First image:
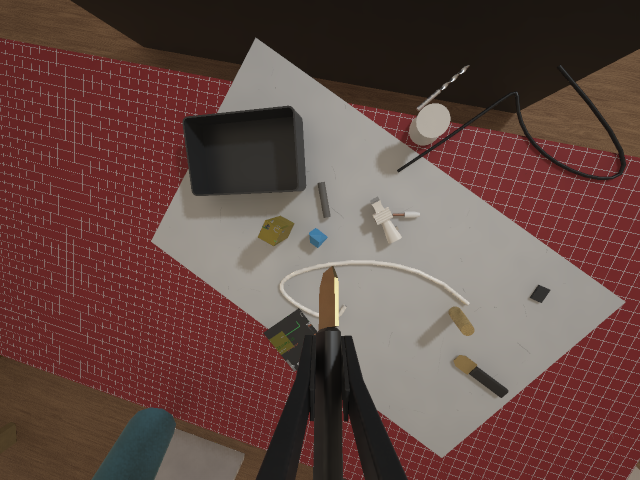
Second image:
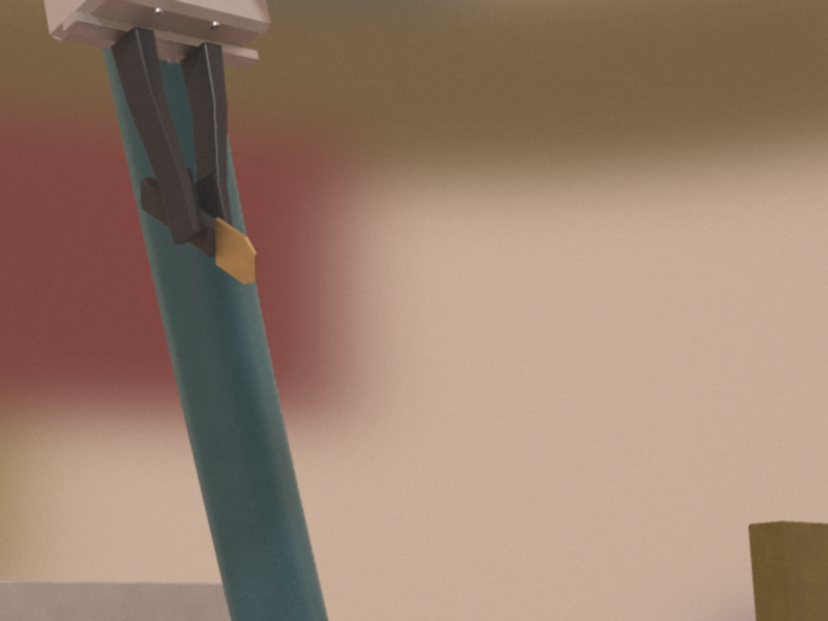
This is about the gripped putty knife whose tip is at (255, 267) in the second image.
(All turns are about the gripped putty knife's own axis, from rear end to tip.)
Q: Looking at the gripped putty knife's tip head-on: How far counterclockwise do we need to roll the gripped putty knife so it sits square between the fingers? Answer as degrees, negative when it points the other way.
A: -19
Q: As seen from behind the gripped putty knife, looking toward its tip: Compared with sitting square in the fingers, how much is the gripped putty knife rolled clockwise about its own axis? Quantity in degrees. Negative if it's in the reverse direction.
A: 19
